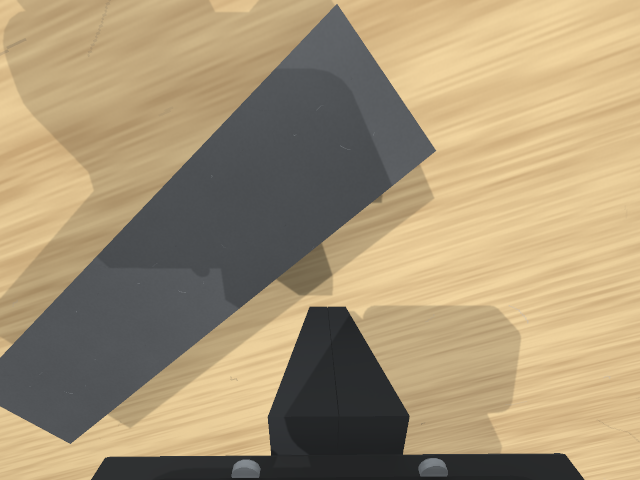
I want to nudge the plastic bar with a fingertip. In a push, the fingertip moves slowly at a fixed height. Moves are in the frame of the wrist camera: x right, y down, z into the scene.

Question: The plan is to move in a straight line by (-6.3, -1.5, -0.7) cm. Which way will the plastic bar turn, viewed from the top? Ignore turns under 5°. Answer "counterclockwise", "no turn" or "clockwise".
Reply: no turn

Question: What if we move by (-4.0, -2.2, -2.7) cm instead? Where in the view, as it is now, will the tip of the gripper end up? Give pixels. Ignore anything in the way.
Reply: (195, 265)

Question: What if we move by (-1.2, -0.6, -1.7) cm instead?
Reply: (291, 309)
